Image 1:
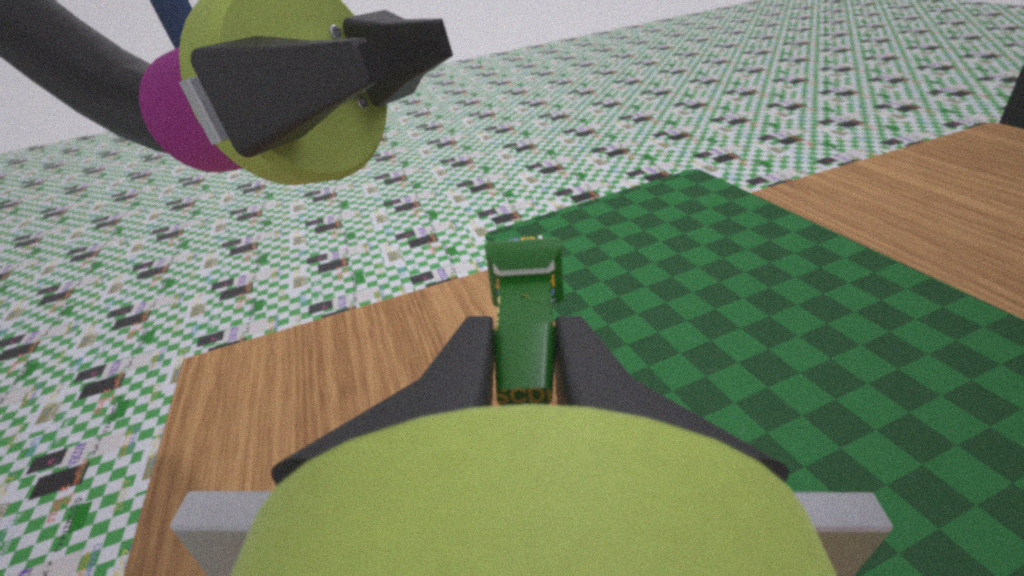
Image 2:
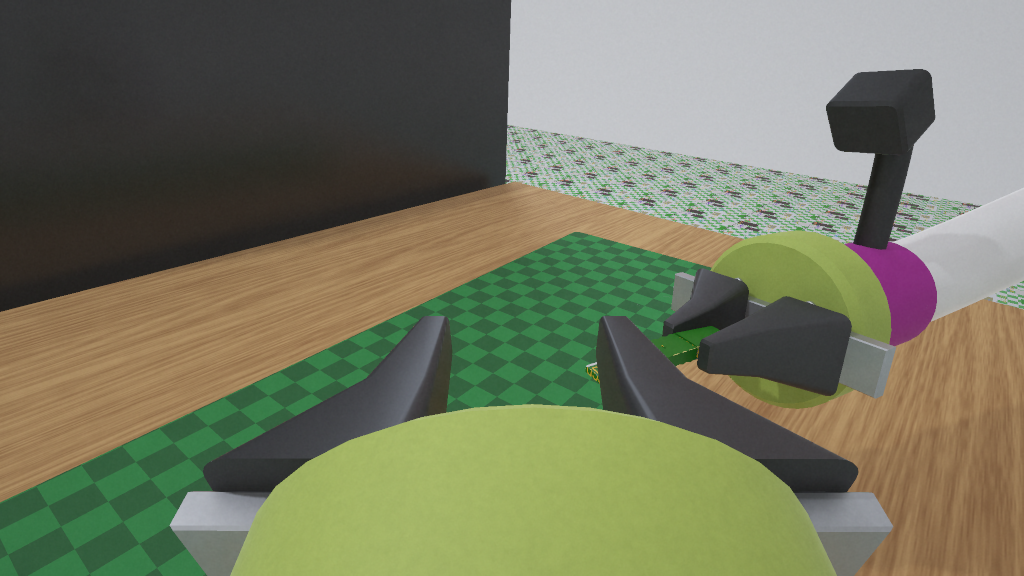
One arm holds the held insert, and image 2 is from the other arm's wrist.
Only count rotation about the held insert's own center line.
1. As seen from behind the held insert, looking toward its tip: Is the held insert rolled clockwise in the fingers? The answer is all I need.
No

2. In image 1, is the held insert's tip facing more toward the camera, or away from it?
Away

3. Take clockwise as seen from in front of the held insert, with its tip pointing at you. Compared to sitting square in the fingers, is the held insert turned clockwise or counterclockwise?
Clockwise
